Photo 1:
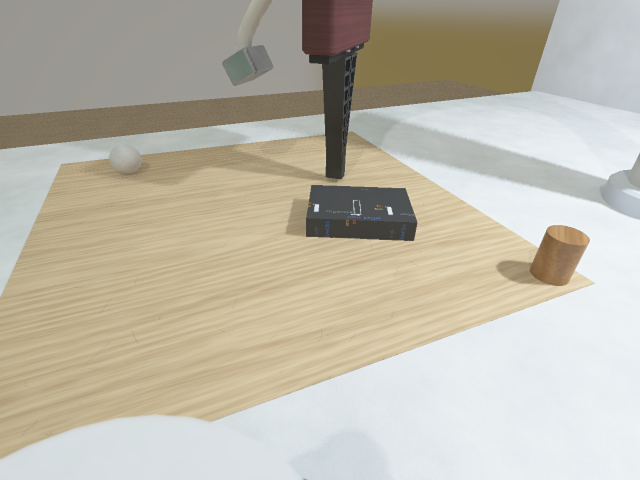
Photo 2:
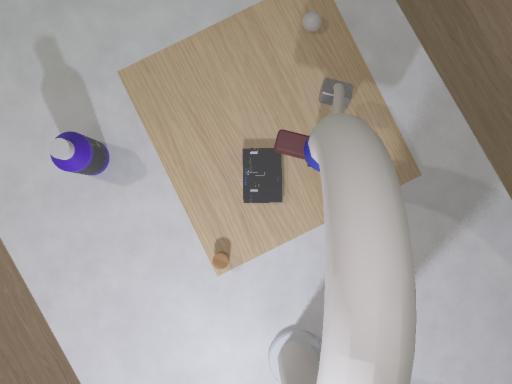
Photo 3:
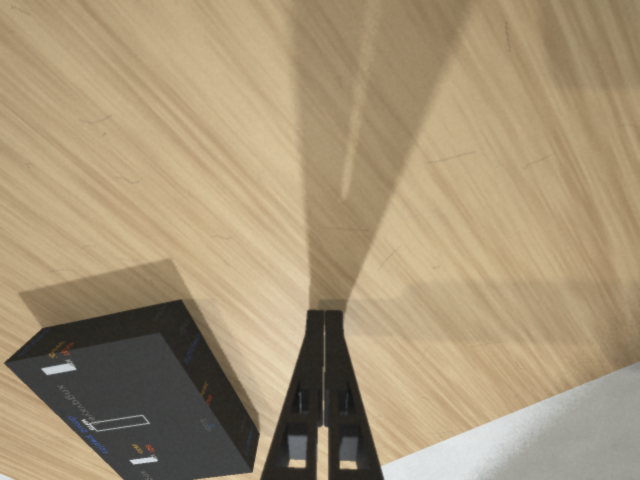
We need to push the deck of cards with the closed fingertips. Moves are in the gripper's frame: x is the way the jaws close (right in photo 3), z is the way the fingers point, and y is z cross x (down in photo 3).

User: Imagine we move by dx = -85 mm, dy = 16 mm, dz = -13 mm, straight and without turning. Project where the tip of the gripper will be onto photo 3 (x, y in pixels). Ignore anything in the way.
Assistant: (88, 383)

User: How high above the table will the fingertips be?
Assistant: 18 mm

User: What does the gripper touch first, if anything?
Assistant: The deck of cards

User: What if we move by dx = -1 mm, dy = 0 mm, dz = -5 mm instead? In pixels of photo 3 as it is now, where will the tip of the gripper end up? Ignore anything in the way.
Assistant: (321, 336)

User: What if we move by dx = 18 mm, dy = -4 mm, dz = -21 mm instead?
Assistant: (383, 367)

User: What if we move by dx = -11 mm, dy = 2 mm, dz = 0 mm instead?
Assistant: (295, 331)

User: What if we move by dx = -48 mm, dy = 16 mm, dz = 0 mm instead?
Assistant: (203, 355)

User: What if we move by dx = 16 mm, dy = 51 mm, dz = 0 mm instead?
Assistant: (359, 415)
